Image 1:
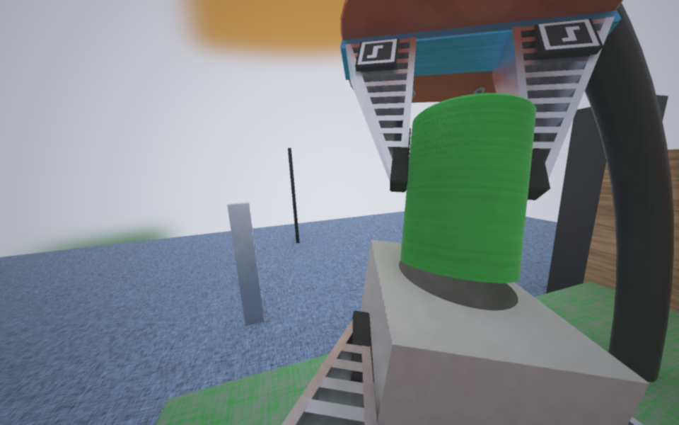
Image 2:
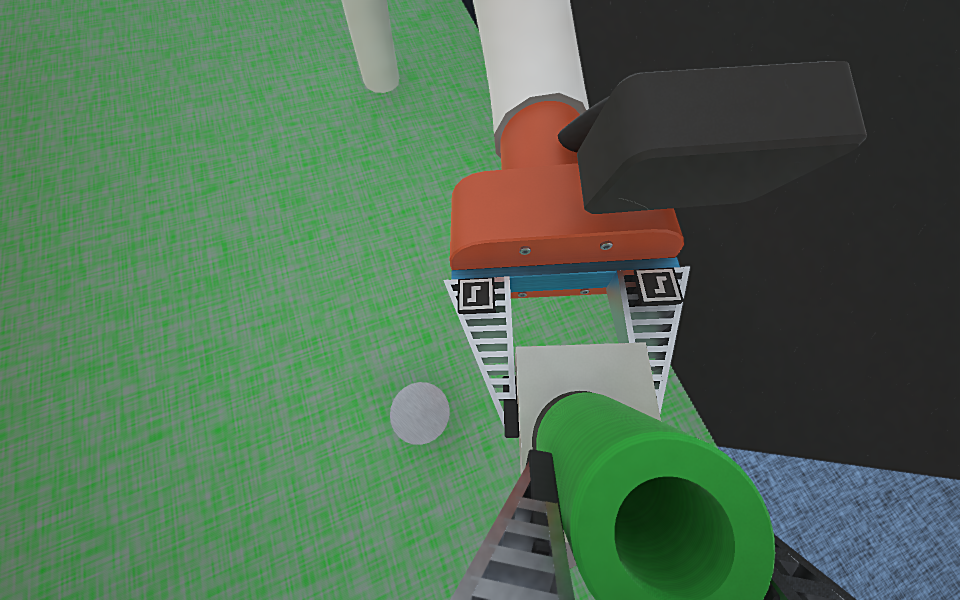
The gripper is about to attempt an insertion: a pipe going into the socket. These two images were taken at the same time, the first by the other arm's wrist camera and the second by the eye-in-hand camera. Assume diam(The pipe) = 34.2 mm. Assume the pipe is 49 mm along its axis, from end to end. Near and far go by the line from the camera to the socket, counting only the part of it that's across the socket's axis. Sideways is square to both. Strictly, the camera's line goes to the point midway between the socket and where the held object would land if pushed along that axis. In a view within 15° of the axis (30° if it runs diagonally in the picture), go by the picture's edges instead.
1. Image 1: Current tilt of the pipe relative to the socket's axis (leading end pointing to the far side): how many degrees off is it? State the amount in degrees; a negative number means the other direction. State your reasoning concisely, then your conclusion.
If it were straight, the pipe would be seen about 70° from end-on
It's seen about 80° from end-on
Its back end leans 80 - 70 = 10° to the far side, so its leading end points to the near side
Final answer: -10

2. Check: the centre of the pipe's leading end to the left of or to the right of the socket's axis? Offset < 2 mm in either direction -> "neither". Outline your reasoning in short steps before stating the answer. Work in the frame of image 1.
Leading end at [453, 265], socket at [452, 276]
Gap along the axis ≈ 3.7 mm
Pushed straight in, it lands at [450, 275]
Its miss has a component of 1.6 px left
Scale that way ≈ 3.42 px/mm
Offset = 1.6 / 3.42 = 0.5 mm
Final answer: neither

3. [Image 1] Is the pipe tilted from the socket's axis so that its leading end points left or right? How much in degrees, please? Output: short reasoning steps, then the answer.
Leading end at [453, 265]
30 mm back along its center line: [461, 175]
If it were straight, that would be at [475, 174]
The difference has a component of 13.8 px left
At about 3.61 px/mm, that's 13.8 / 3.61 = 3.8 mm
Its back end leans asin(3.8 / 30) = 7° that way, so its leading end points right
Final answer: Right, 7 deg
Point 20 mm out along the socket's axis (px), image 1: [466, 218]
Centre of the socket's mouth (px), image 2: [585, 445]
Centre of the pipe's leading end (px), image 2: [589, 447]
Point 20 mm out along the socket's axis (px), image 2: [601, 452]
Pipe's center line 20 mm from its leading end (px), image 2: [612, 471]
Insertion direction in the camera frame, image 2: [0.10, 0.33, 0.94]
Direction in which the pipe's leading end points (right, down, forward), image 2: [0.06, 0.13, 0.99]
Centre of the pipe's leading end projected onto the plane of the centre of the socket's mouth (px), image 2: [587, 445]

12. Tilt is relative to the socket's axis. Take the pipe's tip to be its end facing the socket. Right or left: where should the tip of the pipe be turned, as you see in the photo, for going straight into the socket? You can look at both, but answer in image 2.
right

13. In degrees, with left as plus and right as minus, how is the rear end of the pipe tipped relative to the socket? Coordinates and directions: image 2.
-2°
